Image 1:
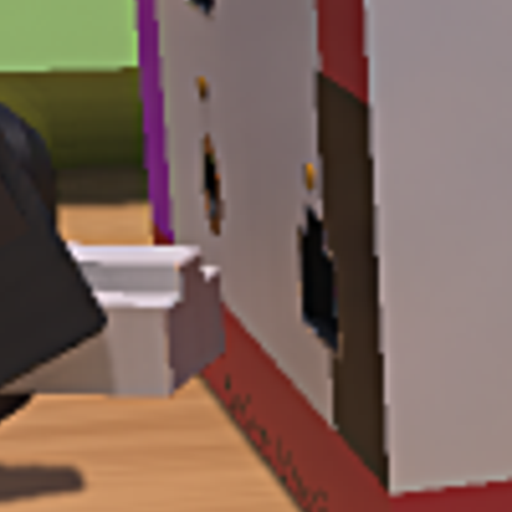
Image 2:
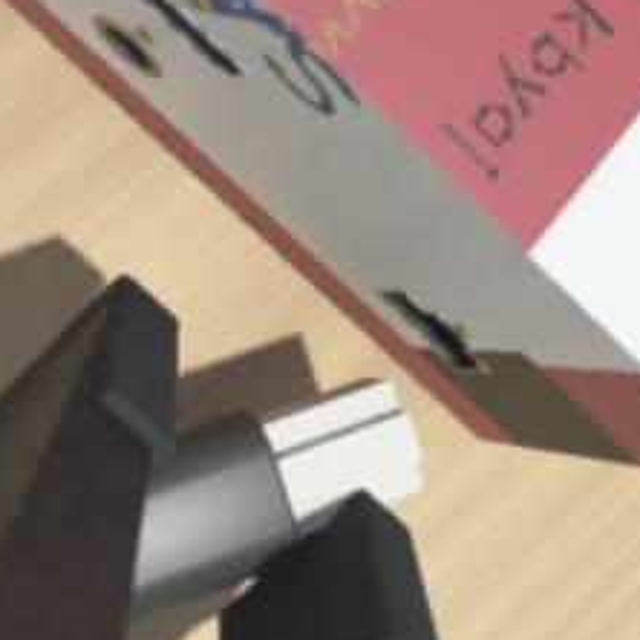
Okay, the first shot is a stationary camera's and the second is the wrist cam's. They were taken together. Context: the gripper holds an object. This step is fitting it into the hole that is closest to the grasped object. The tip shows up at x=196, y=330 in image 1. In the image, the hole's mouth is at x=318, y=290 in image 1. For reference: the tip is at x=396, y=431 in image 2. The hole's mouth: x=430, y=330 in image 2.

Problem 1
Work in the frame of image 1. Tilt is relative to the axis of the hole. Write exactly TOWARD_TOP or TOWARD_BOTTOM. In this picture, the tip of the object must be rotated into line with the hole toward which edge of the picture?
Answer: TOWARD_TOP
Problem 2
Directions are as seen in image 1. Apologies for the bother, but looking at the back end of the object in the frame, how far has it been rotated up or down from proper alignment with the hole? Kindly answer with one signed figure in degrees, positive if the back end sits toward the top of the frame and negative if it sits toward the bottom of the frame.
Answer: +7°
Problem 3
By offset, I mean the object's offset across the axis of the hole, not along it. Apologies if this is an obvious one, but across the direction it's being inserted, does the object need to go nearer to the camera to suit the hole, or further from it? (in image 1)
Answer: further
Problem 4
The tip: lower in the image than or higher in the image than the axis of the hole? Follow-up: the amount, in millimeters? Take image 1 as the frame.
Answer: 2.0 mm lower
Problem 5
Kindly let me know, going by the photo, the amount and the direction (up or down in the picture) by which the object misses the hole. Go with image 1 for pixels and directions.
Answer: Down, 2.0 mm
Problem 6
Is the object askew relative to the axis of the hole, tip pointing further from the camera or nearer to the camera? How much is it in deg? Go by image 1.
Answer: 30° nearer
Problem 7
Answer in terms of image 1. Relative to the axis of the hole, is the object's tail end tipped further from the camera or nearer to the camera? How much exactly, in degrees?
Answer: 30° further
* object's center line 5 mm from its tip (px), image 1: x=130, y=328
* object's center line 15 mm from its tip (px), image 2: x=263, y=480
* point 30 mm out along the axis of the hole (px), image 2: x=246, y=559
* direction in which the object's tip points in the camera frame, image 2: [0.91, -0.31, 0.26]
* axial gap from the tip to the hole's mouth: 10.0 mm
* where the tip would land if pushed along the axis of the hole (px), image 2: x=455, y=357
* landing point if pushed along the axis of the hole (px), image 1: x=332, y=316
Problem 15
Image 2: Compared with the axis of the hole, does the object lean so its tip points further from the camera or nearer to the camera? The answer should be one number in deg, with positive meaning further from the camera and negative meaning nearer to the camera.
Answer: 11
